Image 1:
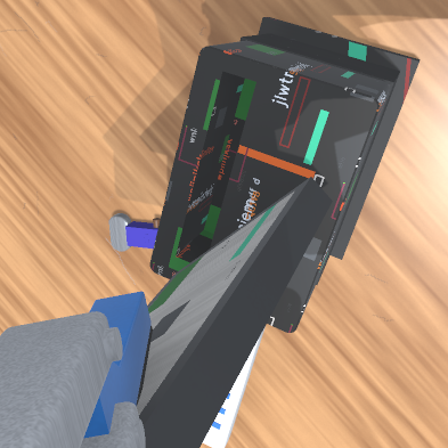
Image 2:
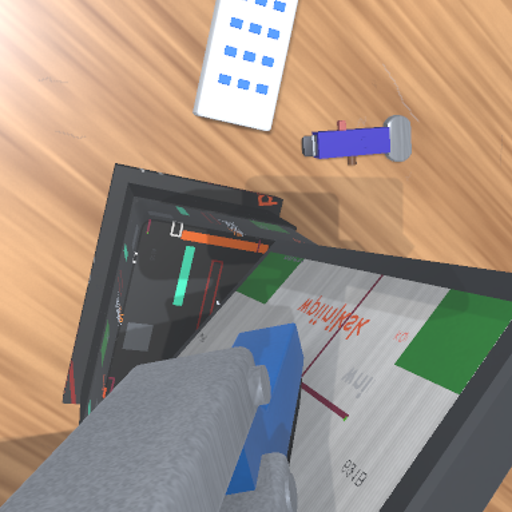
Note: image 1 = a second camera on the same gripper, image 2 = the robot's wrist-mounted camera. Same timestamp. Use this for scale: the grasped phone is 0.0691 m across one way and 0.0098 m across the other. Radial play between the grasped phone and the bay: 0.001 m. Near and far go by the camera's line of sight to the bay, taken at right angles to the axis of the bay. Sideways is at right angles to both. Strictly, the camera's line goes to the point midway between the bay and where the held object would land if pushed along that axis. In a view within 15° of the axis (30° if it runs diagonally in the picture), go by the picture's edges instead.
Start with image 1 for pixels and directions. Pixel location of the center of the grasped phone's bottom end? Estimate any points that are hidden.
(246, 240)
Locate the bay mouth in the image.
(212, 176)
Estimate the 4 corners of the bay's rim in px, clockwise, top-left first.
(222, 71), (256, 81), (204, 268), (175, 256)
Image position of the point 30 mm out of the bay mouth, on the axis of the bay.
(176, 202)
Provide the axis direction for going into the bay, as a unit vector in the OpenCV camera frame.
[0.38, -0.27, 0.88]
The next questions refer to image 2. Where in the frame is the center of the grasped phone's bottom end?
(210, 336)
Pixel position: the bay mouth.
(255, 385)
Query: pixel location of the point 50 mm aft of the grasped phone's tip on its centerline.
(259, 377)
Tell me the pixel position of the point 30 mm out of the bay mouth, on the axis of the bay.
(280, 429)
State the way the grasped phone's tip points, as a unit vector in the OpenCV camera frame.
[-0.43, 0.02, 0.90]
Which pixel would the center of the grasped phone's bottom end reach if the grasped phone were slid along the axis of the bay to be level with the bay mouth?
(207, 331)
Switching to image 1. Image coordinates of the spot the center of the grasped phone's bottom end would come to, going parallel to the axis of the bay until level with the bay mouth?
(250, 234)
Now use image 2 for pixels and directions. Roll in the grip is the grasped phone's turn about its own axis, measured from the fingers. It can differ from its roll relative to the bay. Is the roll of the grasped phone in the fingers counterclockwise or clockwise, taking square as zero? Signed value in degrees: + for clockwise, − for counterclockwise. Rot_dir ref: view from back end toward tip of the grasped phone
-31
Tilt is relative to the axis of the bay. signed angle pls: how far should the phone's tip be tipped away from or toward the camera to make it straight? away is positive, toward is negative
-6°
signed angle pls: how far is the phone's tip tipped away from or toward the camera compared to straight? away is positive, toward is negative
+6°
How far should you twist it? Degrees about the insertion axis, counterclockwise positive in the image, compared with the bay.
+32
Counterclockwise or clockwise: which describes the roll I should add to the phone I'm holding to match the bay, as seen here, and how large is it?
Counterclockwise, 32°.
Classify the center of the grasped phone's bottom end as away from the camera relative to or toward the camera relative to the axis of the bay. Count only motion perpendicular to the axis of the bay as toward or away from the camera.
Toward
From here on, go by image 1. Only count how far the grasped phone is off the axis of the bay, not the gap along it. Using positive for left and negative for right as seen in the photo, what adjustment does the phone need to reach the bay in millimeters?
+14.1 mm
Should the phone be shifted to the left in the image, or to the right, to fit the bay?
It should be shifted to the left.
